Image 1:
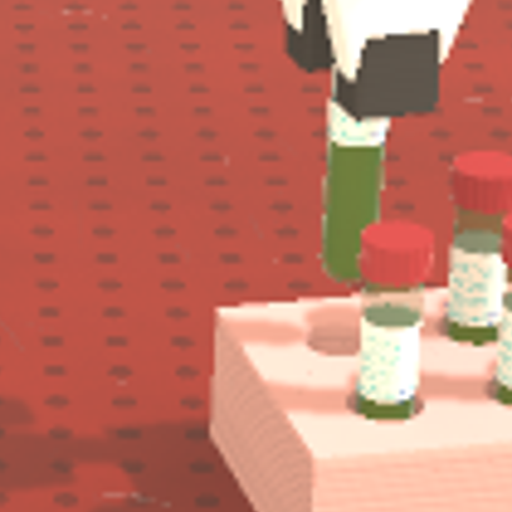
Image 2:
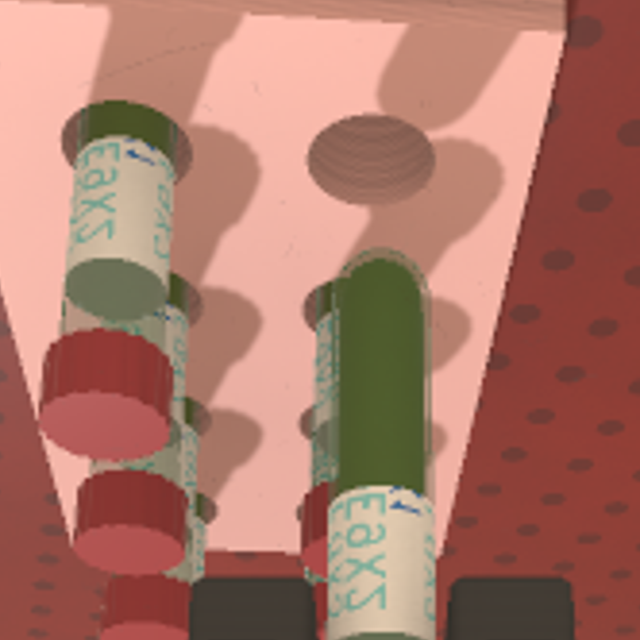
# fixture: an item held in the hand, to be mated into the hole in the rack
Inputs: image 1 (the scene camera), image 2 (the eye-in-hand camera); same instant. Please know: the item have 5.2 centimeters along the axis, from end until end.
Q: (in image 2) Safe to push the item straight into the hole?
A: Yes. It's lined up and straight, so push it straight in.
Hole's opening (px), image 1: (339, 340)
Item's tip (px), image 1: (346, 280)
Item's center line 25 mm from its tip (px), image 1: (356, 138)
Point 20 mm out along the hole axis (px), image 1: (347, 228)
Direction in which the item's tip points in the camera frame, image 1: [0.05, 0.90, 0.44]
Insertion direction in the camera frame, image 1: [0.05, 0.89, 0.44]
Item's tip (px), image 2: (381, 260)
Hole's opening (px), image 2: (371, 162)
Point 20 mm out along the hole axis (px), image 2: (370, 347)
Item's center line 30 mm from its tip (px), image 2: (381, 561)
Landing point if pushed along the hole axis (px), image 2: (381, 169)
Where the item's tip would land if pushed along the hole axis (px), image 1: (342, 337)
